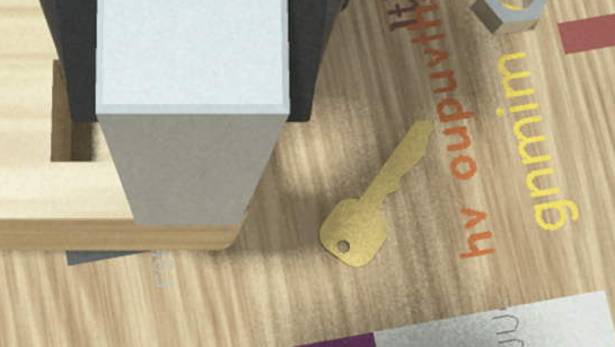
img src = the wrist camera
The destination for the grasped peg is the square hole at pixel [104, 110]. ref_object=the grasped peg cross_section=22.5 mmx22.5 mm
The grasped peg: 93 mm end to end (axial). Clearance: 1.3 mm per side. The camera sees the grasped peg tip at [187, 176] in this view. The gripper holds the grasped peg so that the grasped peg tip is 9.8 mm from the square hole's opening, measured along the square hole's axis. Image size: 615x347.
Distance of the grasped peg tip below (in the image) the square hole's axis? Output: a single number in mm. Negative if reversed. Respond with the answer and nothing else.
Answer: +18
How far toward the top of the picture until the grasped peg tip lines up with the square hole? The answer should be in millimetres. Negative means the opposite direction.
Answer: +18
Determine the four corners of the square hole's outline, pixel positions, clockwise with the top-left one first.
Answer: [52, 59], [157, 59], [157, 162], [50, 162]
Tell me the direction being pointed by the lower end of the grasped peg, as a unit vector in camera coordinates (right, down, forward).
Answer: [0.00, 0.16, 0.99]
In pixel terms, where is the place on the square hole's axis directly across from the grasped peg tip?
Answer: [100, 98]
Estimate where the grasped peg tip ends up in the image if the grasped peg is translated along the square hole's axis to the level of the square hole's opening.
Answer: [187, 184]
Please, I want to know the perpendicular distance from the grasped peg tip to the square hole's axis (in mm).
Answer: 27 mm
